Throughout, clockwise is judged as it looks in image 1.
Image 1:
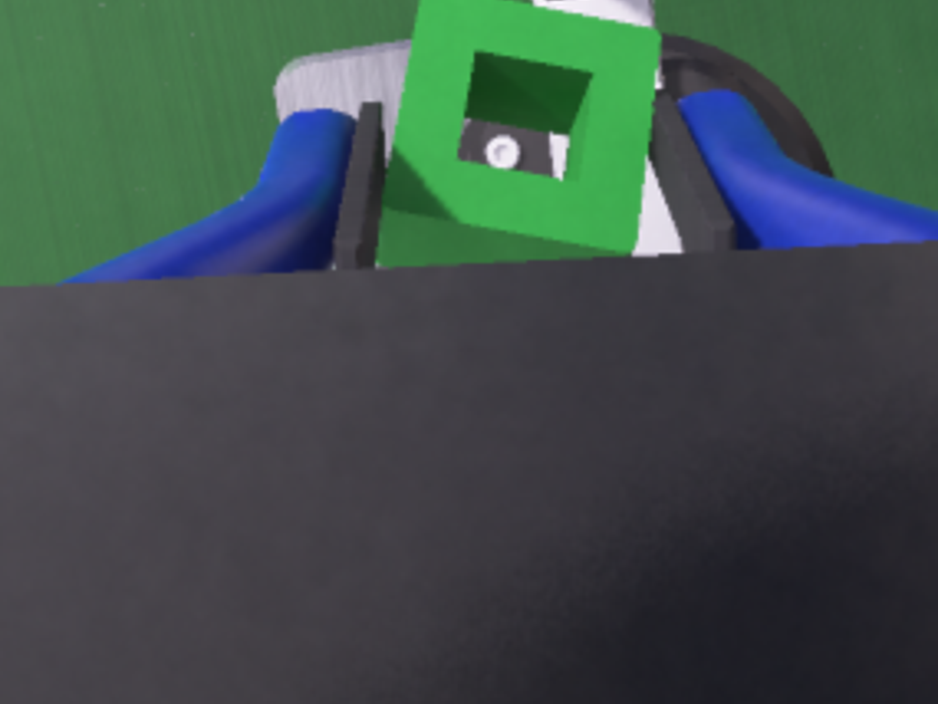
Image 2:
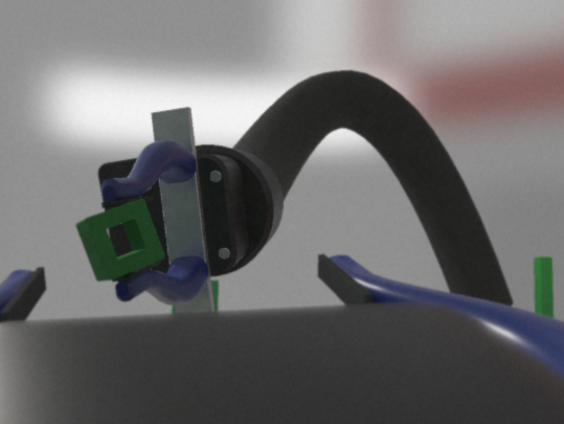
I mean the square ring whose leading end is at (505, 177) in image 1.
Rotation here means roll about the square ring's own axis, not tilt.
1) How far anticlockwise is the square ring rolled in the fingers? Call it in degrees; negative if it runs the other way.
-11
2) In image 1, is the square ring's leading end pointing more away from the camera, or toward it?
away
